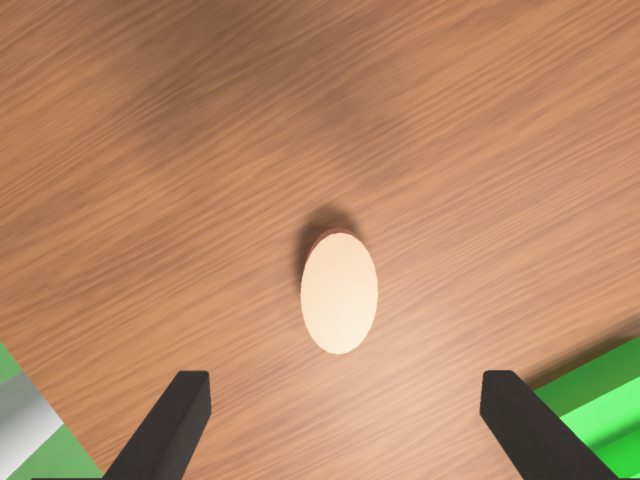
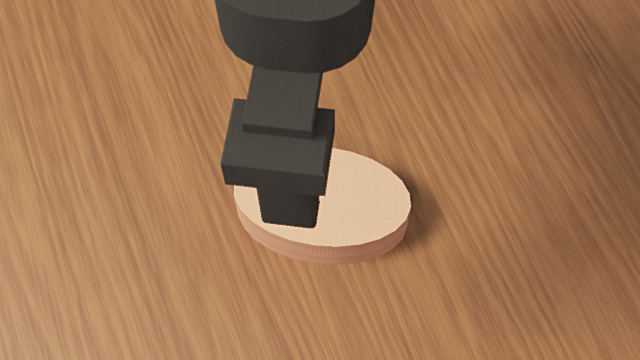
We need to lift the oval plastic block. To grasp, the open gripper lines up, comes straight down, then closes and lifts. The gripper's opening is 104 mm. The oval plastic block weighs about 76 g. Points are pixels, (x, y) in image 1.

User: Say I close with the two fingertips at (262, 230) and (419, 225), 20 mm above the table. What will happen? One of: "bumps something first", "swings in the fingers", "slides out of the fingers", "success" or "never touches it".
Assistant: slides out of the fingers
